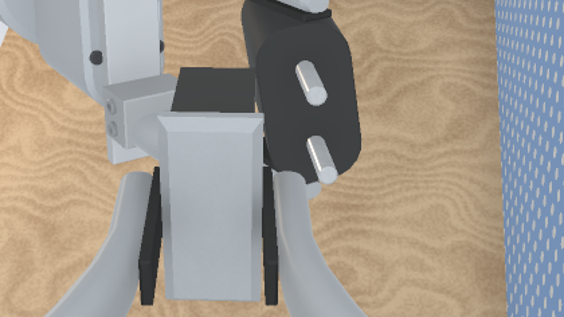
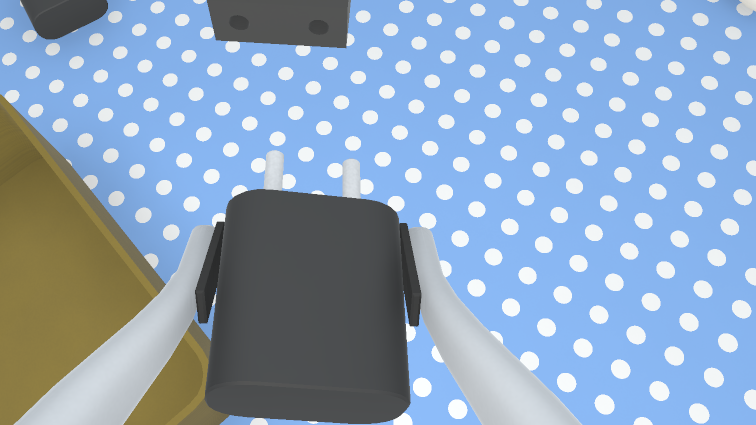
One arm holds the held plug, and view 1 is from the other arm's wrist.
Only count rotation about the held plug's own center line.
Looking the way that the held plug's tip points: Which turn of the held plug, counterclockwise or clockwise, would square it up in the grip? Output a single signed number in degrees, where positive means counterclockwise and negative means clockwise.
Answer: 9
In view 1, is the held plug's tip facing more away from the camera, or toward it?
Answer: toward
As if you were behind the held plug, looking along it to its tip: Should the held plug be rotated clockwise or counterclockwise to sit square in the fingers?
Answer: counterclockwise
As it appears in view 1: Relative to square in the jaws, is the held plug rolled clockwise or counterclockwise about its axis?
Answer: counterclockwise
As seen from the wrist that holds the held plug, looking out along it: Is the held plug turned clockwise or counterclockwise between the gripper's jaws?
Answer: clockwise
